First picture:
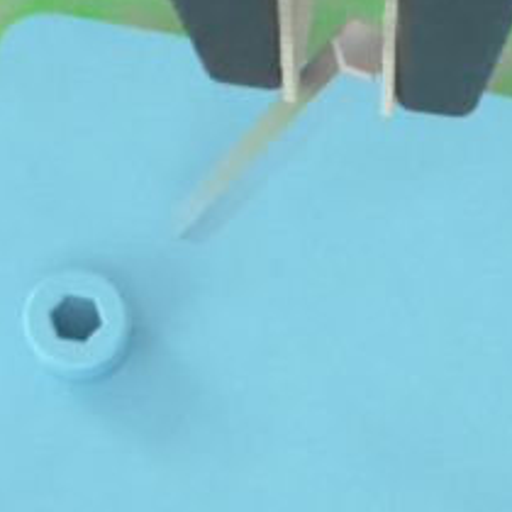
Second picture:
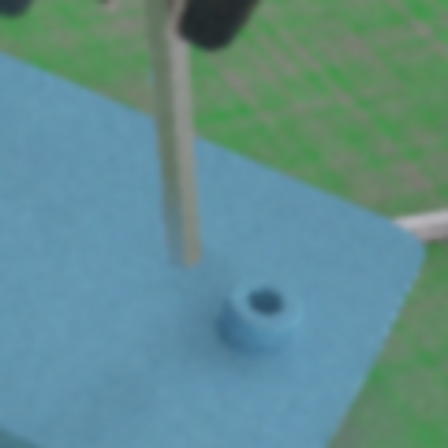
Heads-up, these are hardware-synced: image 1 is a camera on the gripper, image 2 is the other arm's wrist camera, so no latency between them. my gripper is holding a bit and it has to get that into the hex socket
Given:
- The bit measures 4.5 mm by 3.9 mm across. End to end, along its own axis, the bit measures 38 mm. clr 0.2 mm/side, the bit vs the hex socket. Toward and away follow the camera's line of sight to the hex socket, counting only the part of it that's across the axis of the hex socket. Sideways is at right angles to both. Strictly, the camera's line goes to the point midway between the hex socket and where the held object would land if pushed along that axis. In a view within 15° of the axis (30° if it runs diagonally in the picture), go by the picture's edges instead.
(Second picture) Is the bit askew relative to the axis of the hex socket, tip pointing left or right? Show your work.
Tip at (184, 260)
30 mm back along its center line: (166, 21)
If it were straight, that would be at (251, 47)
The difference has a component of 90.6 px left
At about 9.77 px/mm, that's 90.6 / 9.77 = 9.3 mm
Its back end leans asin(9.3 / 30) = 18° that way, so its tip points right
Answer: right

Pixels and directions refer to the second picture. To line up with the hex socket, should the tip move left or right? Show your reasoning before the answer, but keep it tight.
Tip at (184, 260), hex socket at (265, 300)
Gap along the axis ≈ 7.5 mm
Pushed straight in, it lands at (169, 305)
Its miss has a component of 88.5 px left
Scale that way ≈ 8.45 px/mm
Offset = 88.5 / 8.45 = 10.5 mm
Answer: right

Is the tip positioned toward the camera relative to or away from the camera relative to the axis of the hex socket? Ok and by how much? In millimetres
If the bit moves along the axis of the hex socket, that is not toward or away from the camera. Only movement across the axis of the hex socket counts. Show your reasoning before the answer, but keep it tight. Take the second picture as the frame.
The second picture: tip at (184, 260), hex socket at (265, 300)
The first picture: tip at (193, 221), hex socket at (76, 316)
Let g be the gap along the axis, d the offset away from the second picture's camera, and s the offset to the right in the second picture
s ≈ -10.5 mm
In the second picture it looks 1.3 mm out along the axis: 0.74 g + 0.67 d + 0.02 s = 1.3
In the first picture it looks 6.0 mm out along the axis: 0.36 g - 0.91 d + 0.21 s = 6.0
Solving: g = 7.5 mm, d = -6.0 mm
Answer: 6.0 mm toward

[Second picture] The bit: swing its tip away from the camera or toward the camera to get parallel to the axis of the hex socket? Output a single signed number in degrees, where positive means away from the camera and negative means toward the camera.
5
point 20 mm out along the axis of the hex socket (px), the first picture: (55, 224)
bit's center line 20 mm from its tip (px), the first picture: (272, 140)
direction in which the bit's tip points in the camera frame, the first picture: [-0.38, 0.12, 0.92]
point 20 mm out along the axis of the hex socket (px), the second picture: (313, 174)
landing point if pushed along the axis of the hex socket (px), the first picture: (194, 255)
